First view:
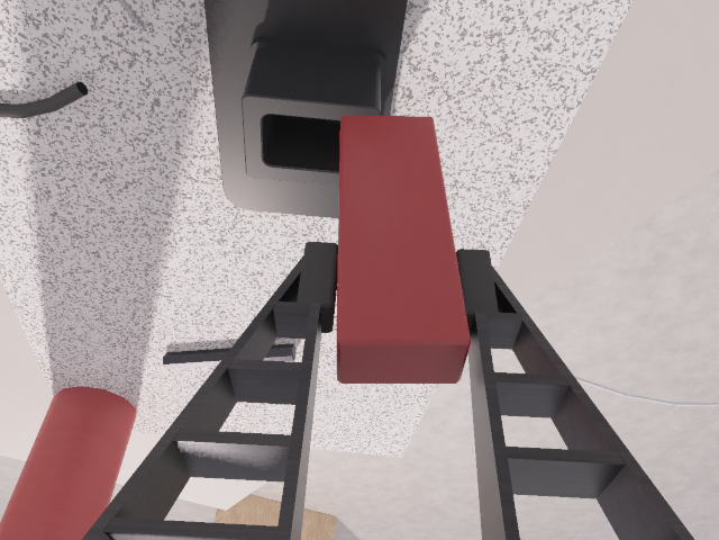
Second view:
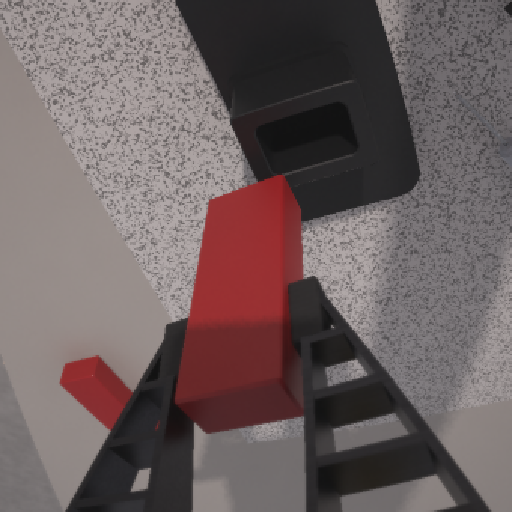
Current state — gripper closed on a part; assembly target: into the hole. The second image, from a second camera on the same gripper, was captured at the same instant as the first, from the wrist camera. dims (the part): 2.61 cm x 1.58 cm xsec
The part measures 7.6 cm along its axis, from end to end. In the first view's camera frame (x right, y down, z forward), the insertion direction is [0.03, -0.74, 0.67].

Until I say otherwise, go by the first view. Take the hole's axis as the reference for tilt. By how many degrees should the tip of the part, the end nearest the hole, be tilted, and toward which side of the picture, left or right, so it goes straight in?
2° to the right

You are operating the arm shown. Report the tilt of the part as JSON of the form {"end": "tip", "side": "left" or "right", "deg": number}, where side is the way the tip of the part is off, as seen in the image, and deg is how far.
{"end": "tip", "side": "left", "deg": 2}

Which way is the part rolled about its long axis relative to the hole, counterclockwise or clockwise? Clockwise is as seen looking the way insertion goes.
Counterclockwise

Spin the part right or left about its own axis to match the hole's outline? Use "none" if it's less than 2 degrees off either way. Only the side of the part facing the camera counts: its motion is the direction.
Right

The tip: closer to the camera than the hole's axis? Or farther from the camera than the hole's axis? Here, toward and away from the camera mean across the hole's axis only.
Closer

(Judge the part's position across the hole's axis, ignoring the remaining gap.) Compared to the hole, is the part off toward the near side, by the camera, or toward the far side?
Toward the near side, 11 mm.
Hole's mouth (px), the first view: (309, 145)
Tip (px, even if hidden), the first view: (385, 138)
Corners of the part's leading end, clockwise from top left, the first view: (343, 116), (430, 117), (425, 158), (343, 157)
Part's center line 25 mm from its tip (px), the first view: (389, 195)
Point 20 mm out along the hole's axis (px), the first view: (304, 186)
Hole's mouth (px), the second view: (307, 140)
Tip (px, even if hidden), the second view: (255, 204)
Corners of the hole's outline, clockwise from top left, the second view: (252, 129), (344, 101), (360, 152), (274, 177)
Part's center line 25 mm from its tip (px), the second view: (251, 256)
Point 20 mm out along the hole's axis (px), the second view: (313, 174)
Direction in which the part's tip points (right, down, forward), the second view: [0.10, -0.75, 0.65]
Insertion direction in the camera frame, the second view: [0.06, -0.74, 0.67]
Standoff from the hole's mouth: 9 mm
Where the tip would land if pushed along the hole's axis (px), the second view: (255, 188)
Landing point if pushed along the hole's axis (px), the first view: (385, 120)

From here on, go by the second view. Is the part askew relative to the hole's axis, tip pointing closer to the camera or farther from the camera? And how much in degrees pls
0 degrees

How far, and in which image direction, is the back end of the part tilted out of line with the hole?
2° to the left

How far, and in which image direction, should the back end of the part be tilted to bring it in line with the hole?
2° to the right
